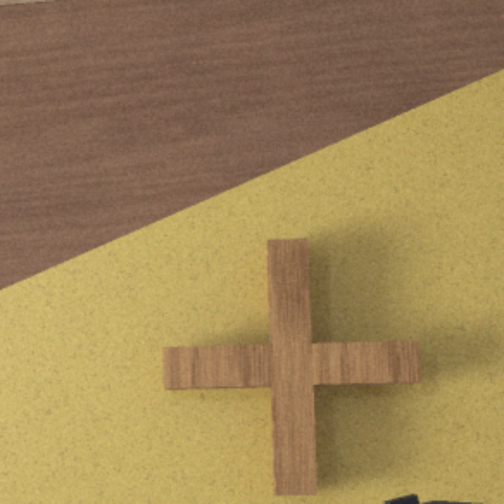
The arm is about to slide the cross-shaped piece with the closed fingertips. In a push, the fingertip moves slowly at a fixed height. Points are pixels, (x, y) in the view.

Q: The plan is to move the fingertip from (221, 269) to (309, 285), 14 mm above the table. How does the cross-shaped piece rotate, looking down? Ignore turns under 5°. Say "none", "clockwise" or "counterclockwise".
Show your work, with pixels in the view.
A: In the view, it goes mostly right.
The center of mass is at (290, 365).
The push's line passes above the center of mass.
Pushing right, above the center of mass, turns it clockwise.
Answer: clockwise
